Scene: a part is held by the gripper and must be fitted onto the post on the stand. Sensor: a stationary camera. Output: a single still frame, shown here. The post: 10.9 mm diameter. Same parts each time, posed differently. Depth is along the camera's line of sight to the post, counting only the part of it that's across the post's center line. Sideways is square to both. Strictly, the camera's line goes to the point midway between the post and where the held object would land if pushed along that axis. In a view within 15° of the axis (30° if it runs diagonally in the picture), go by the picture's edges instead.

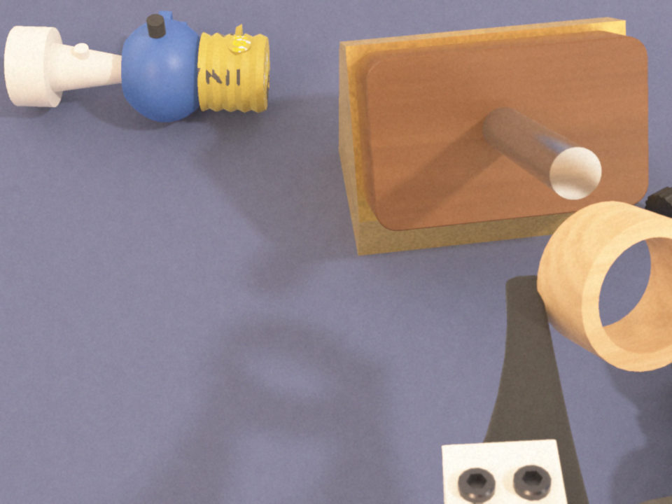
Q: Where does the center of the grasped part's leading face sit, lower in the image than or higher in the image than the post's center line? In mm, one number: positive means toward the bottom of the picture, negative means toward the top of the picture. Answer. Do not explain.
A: 17

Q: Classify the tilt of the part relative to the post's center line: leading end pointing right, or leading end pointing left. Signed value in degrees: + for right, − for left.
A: -12

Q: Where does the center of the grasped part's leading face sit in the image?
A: x=602, y=273

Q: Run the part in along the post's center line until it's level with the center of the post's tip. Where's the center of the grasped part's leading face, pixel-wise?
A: x=578, y=253

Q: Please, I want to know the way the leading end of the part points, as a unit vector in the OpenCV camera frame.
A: [-0.32, -0.23, 0.92]

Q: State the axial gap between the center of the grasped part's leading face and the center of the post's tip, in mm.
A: 15 mm

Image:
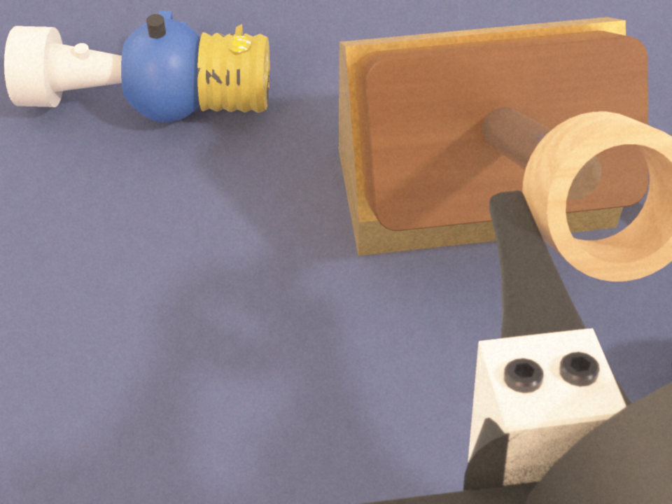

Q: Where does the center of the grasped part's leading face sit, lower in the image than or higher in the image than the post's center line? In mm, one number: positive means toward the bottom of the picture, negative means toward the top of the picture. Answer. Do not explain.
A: 0

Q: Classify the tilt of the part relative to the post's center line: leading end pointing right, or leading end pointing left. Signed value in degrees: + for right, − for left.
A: 0

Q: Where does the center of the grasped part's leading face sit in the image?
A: x=594, y=185

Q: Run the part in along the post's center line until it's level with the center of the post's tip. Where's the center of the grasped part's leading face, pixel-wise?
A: x=575, y=173

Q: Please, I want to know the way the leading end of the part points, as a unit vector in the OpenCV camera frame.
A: [-0.11, -0.26, 0.96]

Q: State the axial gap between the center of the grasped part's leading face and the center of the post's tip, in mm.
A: 12 mm

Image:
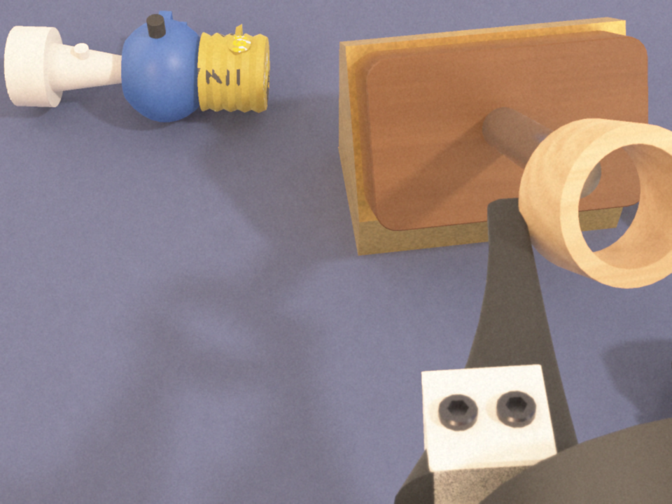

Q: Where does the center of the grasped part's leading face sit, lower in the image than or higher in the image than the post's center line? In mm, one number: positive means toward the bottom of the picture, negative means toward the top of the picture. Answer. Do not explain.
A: 0

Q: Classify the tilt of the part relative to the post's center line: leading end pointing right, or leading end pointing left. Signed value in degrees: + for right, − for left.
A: -10

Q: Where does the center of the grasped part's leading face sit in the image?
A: x=588, y=195

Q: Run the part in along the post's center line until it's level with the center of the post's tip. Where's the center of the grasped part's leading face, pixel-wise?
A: x=558, y=175

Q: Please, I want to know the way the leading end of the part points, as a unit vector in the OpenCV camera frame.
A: [-0.28, -0.17, 0.95]

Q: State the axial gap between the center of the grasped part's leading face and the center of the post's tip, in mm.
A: 19 mm

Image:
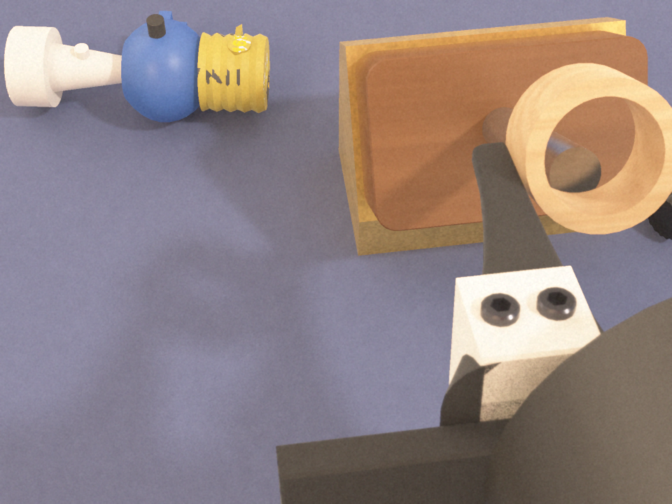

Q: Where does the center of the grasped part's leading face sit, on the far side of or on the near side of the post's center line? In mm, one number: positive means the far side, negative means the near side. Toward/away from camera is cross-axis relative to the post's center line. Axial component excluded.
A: -7

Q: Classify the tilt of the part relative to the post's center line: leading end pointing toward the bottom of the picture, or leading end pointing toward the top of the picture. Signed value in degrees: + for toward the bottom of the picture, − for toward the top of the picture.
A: -3

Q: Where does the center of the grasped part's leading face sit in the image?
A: x=579, y=137

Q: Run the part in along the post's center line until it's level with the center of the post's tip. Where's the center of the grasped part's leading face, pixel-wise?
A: x=563, y=129

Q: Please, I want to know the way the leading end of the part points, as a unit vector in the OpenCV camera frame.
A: [-0.07, -0.31, 0.95]

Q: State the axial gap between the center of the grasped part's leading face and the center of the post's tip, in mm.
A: 10 mm

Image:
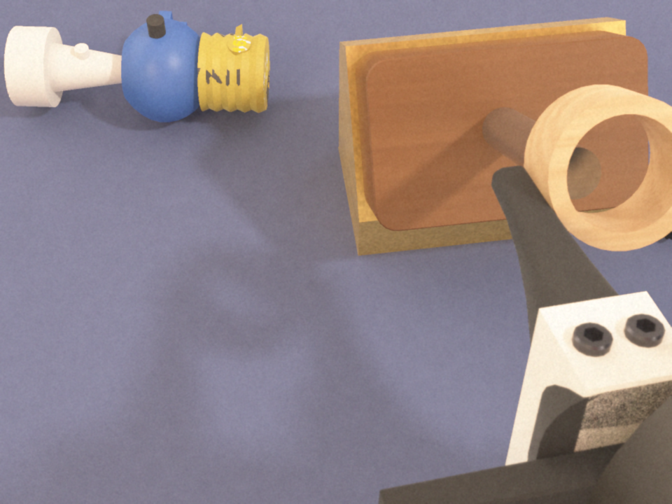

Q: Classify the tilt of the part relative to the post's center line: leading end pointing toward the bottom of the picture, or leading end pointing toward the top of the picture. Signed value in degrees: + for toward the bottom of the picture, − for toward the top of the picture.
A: 0

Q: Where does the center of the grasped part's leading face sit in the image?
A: x=595, y=158

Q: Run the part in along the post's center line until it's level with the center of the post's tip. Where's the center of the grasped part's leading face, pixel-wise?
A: x=582, y=150

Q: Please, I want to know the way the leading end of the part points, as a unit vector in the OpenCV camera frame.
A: [-0.11, -0.26, 0.96]

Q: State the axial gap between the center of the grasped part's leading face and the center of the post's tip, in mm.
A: 8 mm

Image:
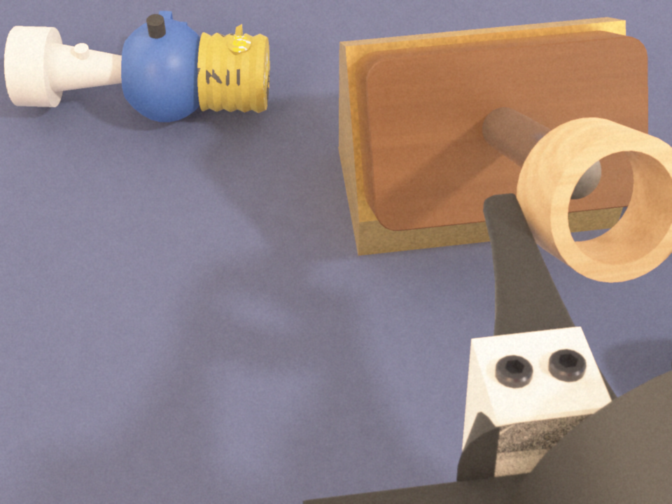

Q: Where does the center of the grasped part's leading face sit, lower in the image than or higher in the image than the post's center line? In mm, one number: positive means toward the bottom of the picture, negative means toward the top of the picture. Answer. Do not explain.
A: 2

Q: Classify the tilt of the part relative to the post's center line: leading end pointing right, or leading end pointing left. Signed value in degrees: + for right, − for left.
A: -7

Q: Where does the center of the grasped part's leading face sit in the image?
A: x=583, y=188

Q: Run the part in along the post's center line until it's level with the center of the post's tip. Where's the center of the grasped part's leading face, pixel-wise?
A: x=576, y=183

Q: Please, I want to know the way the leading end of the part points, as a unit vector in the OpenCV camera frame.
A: [-0.23, -0.28, 0.93]

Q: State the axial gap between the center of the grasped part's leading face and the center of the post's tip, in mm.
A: 5 mm

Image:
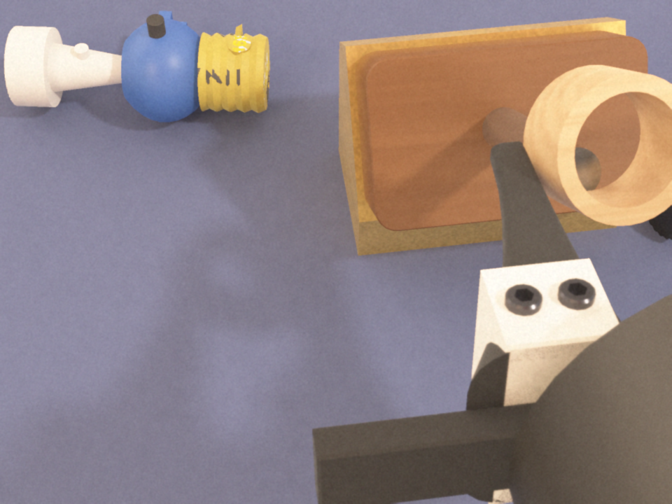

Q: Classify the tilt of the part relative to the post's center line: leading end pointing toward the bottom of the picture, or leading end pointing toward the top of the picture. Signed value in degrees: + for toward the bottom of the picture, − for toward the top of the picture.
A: 4

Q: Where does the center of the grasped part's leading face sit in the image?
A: x=590, y=137

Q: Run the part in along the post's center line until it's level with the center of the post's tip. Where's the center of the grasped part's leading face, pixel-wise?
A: x=587, y=135

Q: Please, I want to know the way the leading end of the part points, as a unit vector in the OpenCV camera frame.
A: [-0.23, -0.25, 0.94]

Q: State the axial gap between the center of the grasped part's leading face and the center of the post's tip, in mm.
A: 2 mm

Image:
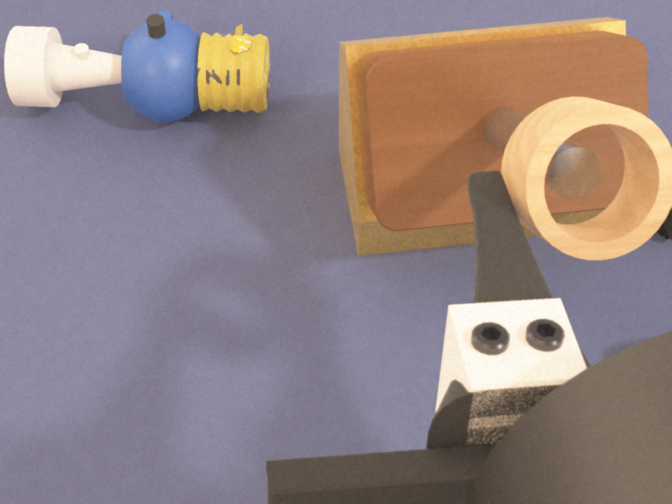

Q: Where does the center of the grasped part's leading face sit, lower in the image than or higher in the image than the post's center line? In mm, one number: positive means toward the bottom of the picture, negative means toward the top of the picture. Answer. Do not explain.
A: -2

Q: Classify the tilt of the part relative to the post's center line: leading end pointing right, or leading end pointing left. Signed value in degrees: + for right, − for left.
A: -2

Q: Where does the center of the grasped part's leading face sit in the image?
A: x=571, y=169

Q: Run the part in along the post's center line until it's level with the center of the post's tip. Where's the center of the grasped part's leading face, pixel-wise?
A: x=561, y=163

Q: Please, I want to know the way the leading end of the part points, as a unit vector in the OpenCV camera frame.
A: [-0.14, -0.22, 0.97]

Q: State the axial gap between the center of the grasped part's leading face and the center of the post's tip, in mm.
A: 6 mm
